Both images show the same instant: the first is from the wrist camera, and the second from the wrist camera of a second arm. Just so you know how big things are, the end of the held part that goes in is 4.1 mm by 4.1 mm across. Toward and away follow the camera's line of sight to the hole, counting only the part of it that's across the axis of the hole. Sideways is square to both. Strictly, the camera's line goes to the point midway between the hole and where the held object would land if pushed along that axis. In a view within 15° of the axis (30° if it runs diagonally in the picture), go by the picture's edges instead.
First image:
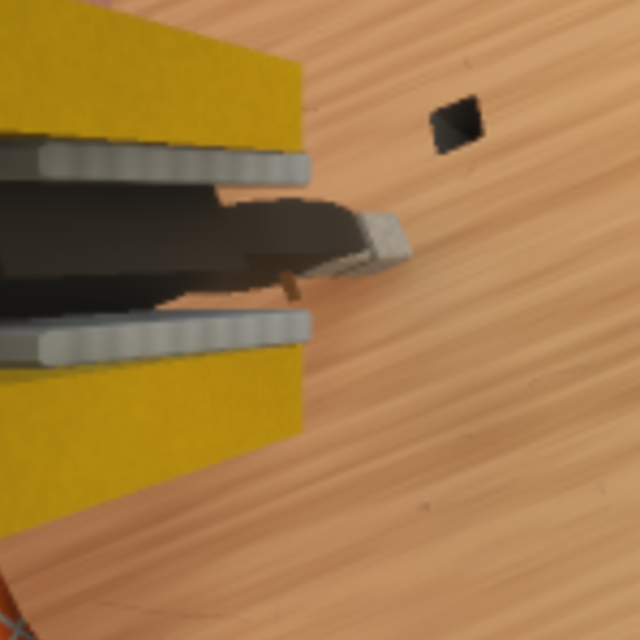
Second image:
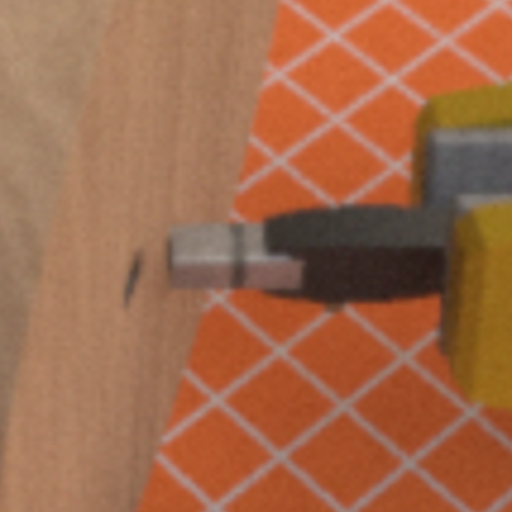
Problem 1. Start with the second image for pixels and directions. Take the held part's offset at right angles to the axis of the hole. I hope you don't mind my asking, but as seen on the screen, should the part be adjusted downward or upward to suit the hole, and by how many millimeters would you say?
Downward, 2 mm
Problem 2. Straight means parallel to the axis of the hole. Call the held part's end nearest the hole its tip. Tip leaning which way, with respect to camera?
Toward the camera.
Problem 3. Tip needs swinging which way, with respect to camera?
Away from the camera.
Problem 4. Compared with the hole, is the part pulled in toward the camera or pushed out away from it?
Pushed out
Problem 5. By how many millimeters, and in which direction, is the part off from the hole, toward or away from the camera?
11 mm away from the camera
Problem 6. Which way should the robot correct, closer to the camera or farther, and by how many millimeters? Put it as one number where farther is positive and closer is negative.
-11 mm
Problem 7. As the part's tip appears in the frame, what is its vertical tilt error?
Tip tilted down
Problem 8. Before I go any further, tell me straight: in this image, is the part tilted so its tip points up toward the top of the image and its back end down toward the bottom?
No
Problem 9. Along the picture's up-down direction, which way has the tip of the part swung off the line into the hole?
Downward
